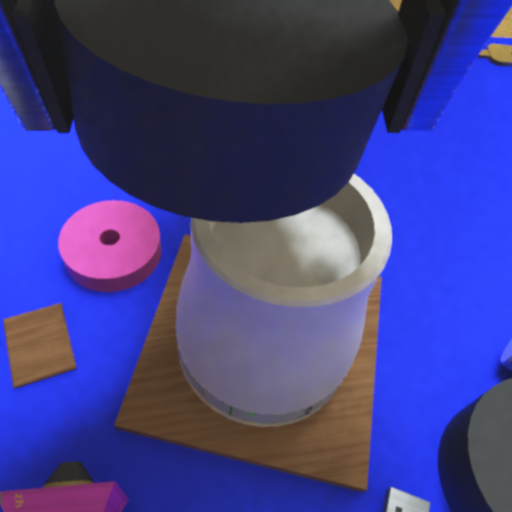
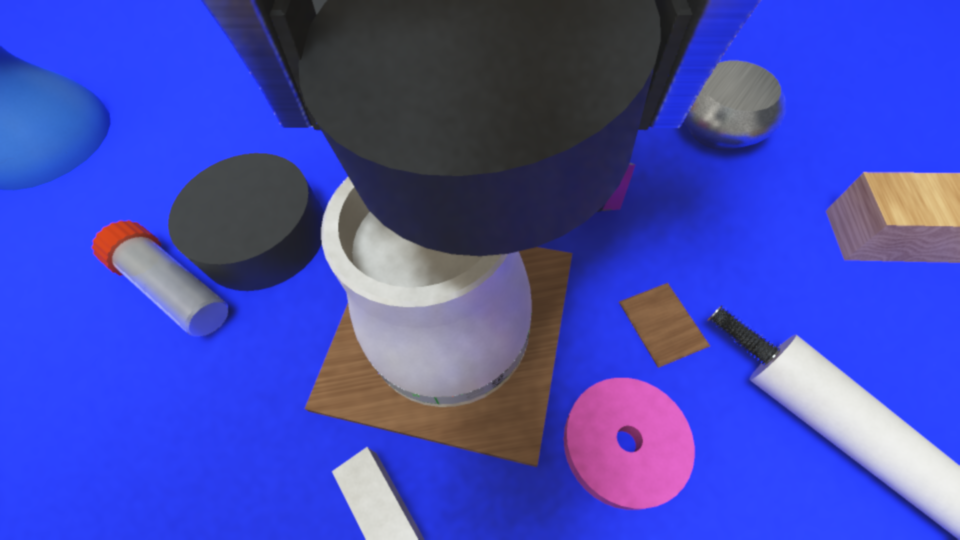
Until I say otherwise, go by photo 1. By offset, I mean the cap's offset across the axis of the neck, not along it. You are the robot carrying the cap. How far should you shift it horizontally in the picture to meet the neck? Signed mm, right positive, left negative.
+17 mm

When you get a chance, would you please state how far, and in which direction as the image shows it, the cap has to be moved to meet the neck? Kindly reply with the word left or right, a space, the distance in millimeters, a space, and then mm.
right 17 mm

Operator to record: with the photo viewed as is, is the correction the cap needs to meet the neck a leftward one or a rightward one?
Rightward

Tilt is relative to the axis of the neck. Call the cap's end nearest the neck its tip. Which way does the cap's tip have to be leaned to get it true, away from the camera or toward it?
Away

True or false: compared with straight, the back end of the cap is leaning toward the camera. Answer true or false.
false

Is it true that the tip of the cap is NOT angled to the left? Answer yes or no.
no

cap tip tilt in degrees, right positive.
-4
